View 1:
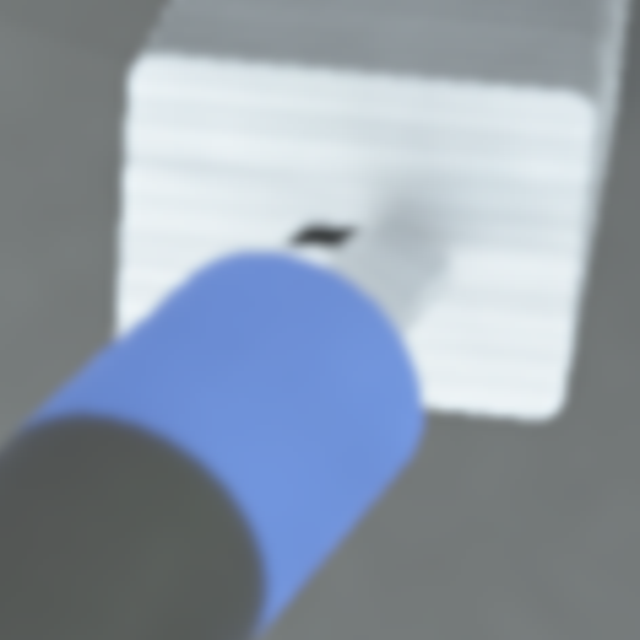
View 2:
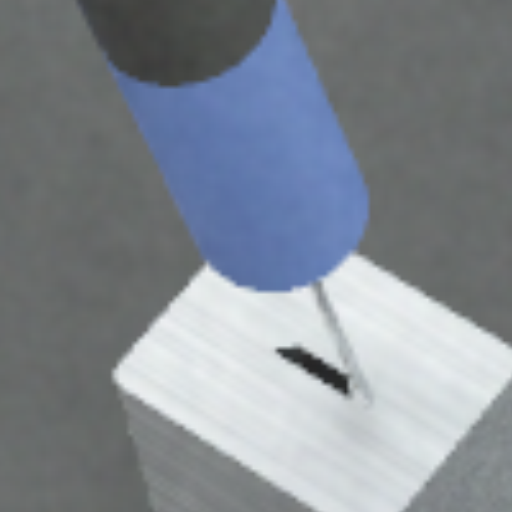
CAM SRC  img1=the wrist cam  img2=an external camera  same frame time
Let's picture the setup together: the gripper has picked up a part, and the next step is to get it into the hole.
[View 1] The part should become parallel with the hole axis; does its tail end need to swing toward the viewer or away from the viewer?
toward
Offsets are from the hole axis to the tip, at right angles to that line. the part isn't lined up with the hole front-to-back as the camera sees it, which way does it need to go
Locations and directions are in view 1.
back, away from the camera
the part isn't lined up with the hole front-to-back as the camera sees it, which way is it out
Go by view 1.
forward, toward the camera
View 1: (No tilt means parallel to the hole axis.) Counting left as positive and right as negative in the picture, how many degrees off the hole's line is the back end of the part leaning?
12°
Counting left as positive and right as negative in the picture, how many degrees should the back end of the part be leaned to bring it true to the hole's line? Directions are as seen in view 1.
-12°
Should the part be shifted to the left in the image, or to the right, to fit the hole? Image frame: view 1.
It should be shifted to the left.
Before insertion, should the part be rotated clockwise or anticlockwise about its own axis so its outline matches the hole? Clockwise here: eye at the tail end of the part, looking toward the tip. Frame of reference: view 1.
anticlockwise
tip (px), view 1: (417,243)
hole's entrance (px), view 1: (348,238)
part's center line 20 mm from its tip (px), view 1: (235,431)
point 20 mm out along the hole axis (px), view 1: (280,439)
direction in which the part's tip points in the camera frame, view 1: [0.41, -0.45, 0.79]
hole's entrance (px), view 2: (317,367)
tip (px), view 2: (360,383)
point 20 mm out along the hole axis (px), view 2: (271,161)
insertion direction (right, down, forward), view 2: [0.06, 0.59, 0.81]
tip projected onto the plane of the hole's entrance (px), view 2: (361,388)
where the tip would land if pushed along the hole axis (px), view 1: (418,238)
